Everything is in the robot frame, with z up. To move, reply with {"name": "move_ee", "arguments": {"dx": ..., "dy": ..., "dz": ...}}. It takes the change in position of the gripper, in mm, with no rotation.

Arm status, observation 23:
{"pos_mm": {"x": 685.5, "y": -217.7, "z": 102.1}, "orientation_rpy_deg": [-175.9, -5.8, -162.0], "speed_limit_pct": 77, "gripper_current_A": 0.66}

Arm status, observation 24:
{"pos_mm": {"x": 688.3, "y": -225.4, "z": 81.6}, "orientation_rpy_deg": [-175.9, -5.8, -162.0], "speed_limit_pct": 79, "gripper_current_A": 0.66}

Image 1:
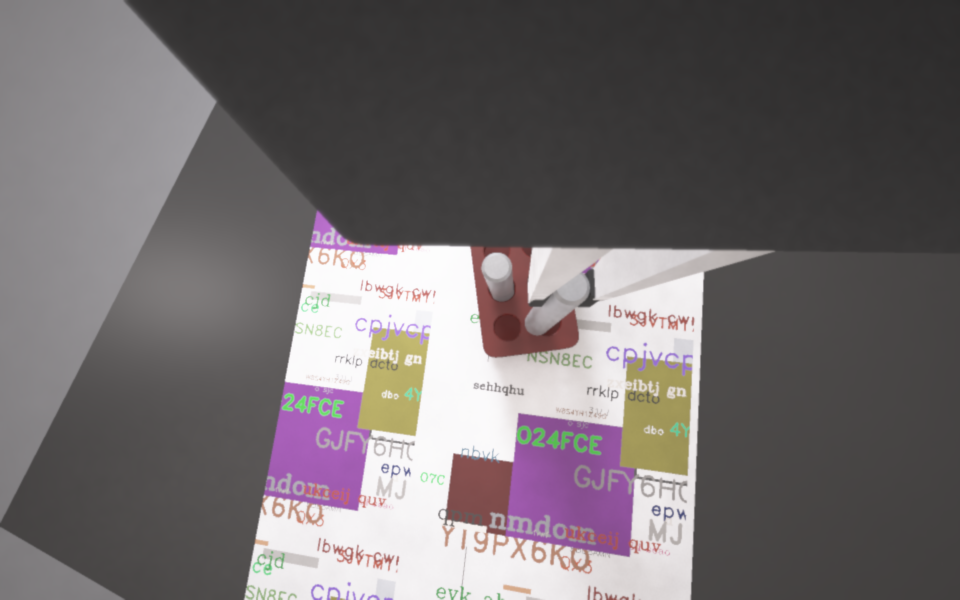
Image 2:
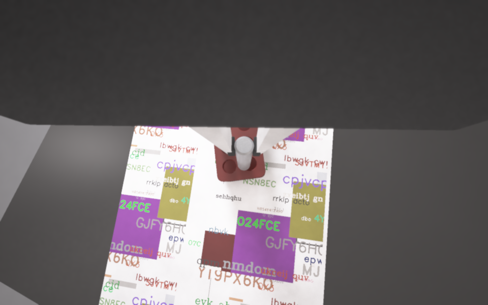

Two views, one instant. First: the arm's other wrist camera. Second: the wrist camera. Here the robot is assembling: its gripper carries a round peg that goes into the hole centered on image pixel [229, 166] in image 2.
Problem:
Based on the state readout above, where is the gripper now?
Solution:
{"x": 688.3, "y": -225.4, "z": 81.6}
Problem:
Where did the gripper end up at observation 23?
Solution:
{"x": 685.5, "y": -217.7, "z": 102.1}
